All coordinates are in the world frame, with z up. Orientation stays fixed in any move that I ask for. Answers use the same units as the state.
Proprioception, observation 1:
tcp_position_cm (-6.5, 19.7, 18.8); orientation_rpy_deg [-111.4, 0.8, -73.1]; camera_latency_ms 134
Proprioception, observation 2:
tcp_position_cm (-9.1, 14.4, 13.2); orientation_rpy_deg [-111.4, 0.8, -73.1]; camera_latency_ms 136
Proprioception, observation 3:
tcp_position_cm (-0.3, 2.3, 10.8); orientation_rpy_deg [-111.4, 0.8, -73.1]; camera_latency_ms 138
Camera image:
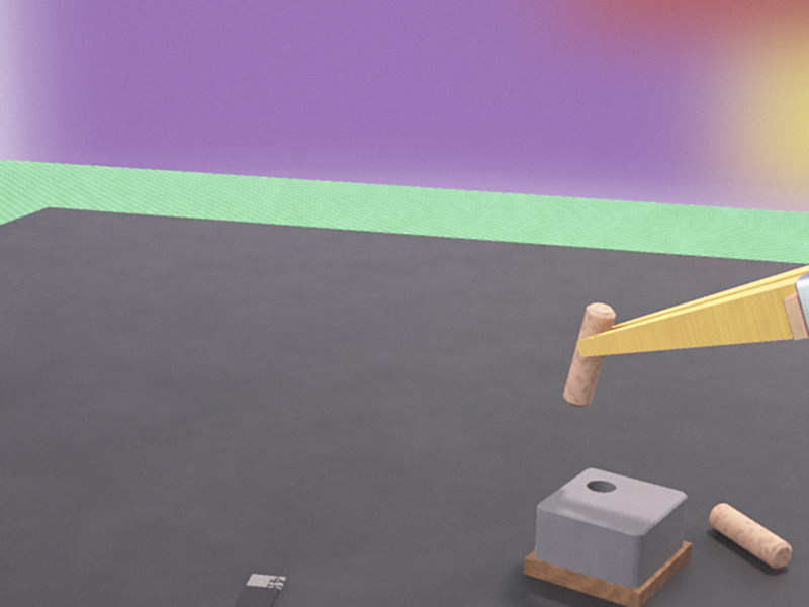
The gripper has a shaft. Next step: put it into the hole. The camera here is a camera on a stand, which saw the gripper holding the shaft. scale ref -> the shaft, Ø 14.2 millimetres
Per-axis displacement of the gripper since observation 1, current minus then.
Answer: (6.2, -17.4, -8.0)
